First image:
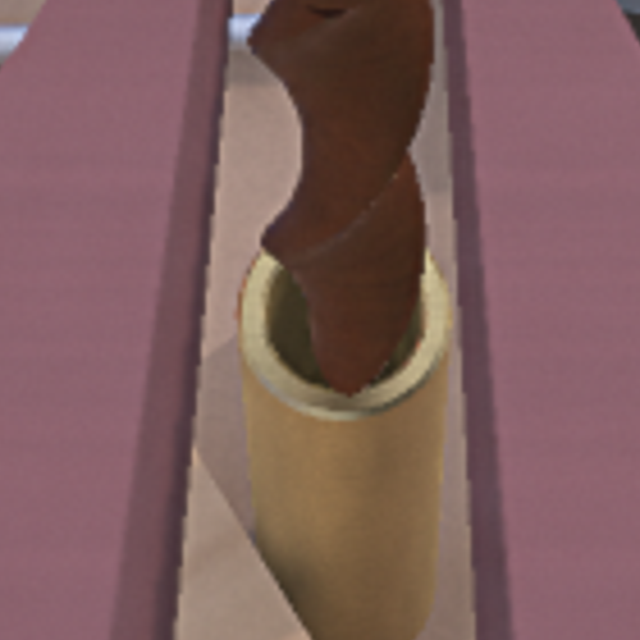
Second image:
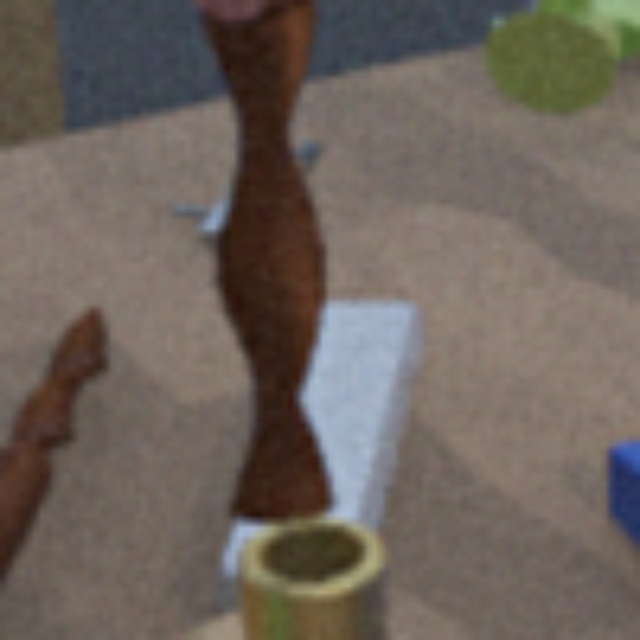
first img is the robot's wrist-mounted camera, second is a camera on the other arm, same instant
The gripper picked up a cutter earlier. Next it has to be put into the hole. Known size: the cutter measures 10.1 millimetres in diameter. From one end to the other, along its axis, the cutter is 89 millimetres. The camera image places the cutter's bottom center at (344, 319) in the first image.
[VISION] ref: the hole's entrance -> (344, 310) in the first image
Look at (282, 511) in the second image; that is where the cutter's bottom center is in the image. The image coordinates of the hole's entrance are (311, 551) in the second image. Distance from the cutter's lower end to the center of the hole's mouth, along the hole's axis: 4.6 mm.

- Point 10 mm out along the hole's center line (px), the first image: (343, 245)
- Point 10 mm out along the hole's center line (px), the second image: (307, 458)
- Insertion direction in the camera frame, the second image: [0.03, 0.88, 0.47]
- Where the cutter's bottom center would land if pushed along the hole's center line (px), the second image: (285, 553)
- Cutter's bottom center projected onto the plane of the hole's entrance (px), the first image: (344, 347)

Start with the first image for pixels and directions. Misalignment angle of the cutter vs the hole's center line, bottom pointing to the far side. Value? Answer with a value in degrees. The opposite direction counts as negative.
0

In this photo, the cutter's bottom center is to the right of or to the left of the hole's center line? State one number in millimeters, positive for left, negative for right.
0.0

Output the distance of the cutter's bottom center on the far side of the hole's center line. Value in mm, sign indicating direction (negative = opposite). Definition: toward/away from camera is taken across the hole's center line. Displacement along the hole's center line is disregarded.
-2.5

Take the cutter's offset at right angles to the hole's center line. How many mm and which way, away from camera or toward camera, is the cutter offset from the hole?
2.5 mm toward the camera.

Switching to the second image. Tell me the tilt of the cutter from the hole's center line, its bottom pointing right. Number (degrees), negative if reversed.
0

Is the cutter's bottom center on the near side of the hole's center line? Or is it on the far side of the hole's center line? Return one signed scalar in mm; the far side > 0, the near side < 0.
-0.1

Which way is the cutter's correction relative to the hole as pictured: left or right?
Right

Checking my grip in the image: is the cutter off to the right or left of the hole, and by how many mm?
Left, 2.5 mm
